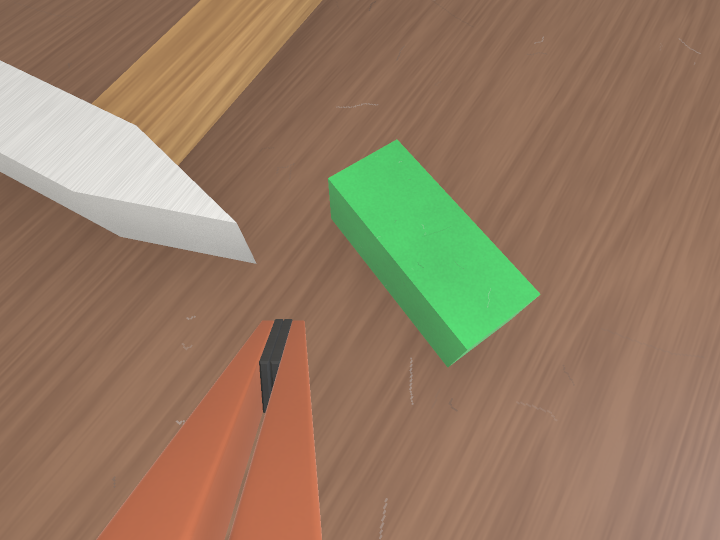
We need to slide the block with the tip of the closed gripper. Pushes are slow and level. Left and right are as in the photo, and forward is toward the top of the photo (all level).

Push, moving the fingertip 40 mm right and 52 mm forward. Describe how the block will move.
It slides, and turns clockwise by about 30° (seen from above).

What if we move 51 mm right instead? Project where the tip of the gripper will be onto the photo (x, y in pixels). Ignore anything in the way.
(457, 342)
